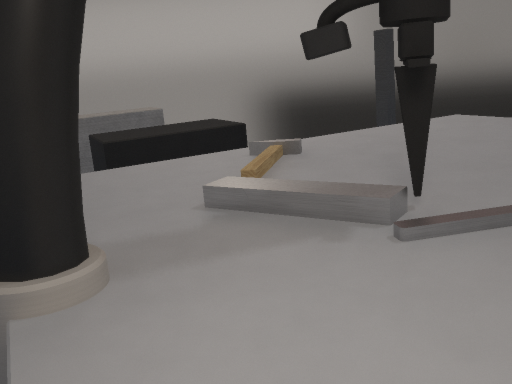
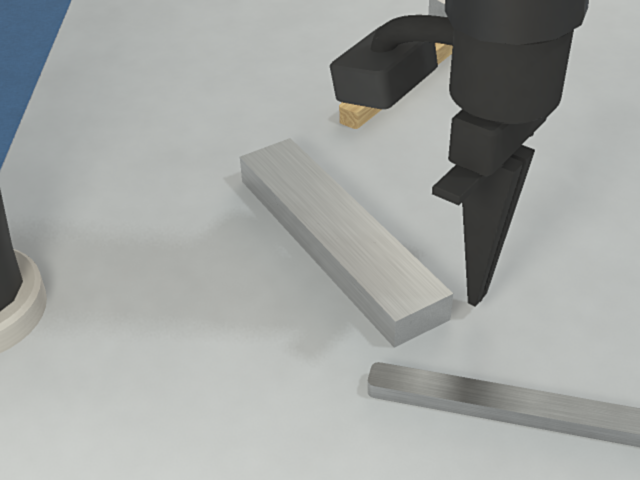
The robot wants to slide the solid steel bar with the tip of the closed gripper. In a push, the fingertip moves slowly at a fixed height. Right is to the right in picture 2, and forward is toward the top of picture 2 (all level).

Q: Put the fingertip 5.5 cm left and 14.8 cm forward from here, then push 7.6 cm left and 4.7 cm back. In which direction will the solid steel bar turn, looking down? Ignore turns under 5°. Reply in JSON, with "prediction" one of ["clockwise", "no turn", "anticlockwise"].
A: {"prediction": "anticlockwise"}
